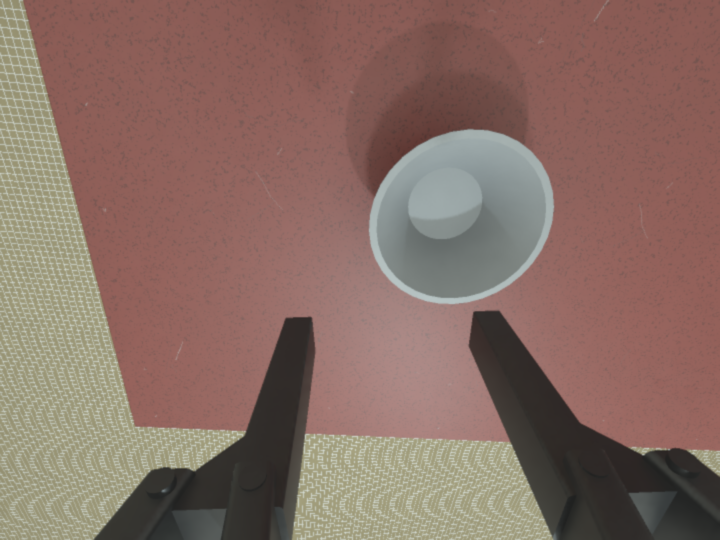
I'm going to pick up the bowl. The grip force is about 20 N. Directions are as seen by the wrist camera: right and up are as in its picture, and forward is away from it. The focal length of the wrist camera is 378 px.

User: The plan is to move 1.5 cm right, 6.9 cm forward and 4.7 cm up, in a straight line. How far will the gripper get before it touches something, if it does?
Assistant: All the way

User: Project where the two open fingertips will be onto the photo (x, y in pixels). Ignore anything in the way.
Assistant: (363, 210) and (460, 207)
